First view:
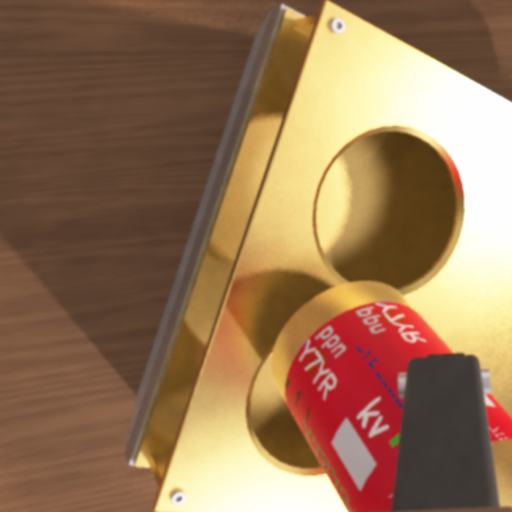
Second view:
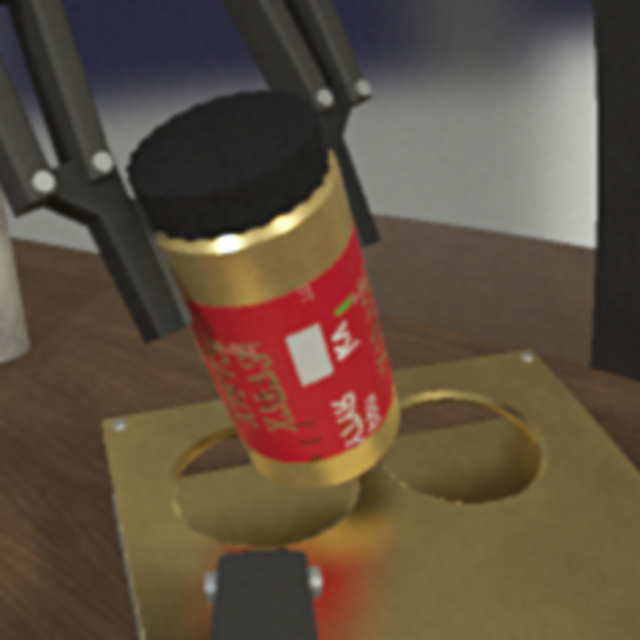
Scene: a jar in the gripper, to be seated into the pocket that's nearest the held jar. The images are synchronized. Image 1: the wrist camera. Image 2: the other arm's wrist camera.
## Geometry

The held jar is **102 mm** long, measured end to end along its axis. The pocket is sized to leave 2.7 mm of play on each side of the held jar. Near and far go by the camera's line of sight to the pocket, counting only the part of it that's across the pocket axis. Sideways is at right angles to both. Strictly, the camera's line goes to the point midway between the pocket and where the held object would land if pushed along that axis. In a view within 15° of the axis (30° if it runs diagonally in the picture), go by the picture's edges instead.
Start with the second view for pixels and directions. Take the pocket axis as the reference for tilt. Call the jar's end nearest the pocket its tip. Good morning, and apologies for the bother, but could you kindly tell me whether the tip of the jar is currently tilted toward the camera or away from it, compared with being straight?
Away

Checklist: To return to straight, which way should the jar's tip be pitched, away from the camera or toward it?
The tip should be pitched 11.4° toward the camera.

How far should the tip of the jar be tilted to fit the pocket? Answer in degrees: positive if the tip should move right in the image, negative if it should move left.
-14.0°

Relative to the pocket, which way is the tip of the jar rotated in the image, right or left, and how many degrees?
Right, 14.0 degrees

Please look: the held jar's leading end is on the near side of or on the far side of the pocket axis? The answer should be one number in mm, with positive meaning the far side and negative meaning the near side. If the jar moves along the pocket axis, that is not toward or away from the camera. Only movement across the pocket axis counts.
13.2
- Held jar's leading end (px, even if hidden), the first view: x=342, y=342
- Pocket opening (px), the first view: x=330, y=396
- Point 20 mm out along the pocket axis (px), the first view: x=357, y=420
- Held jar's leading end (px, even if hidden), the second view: x=322, y=427
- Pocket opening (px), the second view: x=263, y=480
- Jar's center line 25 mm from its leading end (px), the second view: x=303, y=371
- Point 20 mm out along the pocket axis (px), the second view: x=261, y=426
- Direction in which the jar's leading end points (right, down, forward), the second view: [0.28, 0.60, 0.75]
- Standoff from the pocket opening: 9.5 mm
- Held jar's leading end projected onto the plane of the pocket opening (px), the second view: x=322, y=452
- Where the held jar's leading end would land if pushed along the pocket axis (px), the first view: x=330, y=333

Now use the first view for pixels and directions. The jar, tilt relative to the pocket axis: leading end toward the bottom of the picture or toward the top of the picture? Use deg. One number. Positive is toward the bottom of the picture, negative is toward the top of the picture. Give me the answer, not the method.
-12.3

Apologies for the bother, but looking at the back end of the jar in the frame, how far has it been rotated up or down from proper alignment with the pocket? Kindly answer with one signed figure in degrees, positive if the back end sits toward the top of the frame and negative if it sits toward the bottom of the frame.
-12.3°
